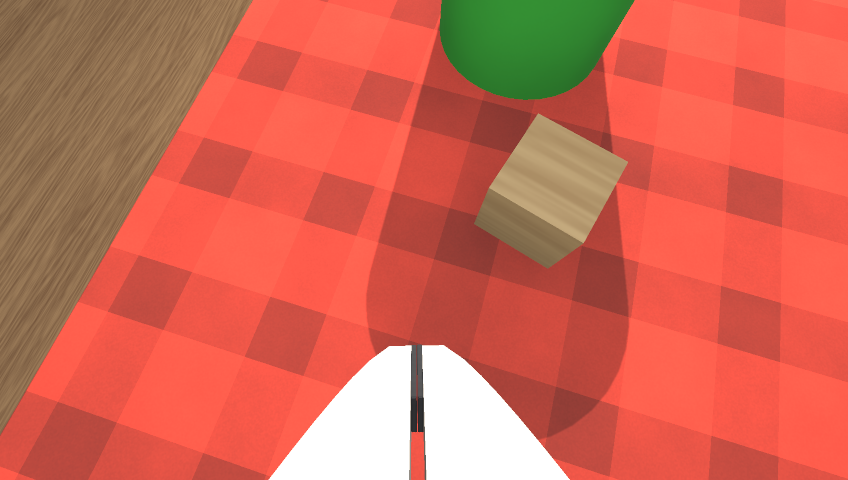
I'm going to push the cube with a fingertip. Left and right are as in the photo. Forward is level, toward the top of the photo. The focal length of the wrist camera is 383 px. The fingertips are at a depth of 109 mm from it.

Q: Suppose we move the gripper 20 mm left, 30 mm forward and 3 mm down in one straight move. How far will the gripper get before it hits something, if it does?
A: All the way

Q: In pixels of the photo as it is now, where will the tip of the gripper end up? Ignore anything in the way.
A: (354, 260)

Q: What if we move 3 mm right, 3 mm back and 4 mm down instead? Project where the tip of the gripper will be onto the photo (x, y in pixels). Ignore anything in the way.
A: (426, 369)

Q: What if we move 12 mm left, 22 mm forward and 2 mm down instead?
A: (376, 286)

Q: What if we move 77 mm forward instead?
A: (418, 126)

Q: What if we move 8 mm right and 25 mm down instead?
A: (439, 360)
